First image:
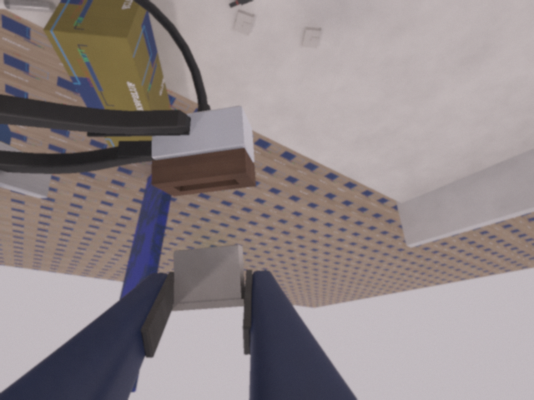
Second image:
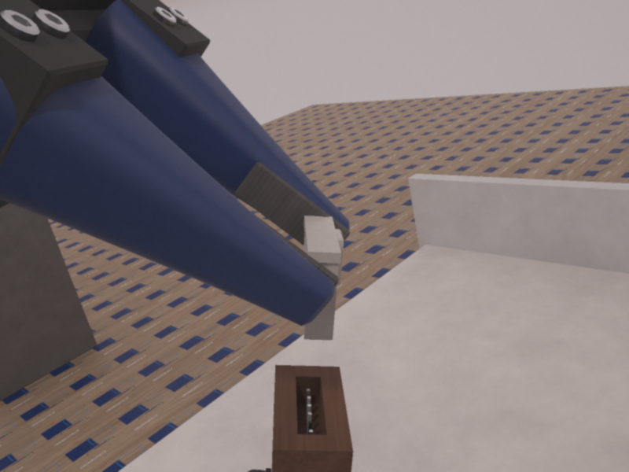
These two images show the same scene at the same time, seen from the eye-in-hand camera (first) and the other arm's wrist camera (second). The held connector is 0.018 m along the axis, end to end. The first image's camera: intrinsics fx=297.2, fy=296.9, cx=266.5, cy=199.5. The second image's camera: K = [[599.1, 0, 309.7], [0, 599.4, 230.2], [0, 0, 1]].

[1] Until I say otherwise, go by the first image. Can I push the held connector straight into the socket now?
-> Yes. It's lined up and straight, so slide it straight in.
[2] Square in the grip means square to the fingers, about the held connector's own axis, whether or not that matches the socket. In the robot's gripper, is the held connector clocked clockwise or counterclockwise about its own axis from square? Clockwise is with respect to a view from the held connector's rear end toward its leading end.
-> counterclockwise
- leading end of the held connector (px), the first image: (208, 248)
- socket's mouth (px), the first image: (206, 185)
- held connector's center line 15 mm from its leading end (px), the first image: (210, 297)
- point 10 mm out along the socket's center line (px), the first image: (207, 214)
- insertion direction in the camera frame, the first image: [-0.08, -0.97, 0.24]
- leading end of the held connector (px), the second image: (315, 316)
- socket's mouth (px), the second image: (310, 403)
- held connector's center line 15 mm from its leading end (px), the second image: (320, 247)
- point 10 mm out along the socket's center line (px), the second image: (312, 362)
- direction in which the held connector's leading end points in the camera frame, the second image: [-0.06, 0.95, 0.31]
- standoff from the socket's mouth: 21 mm
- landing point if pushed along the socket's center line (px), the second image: (310, 403)
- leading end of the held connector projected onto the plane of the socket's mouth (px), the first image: (206, 185)
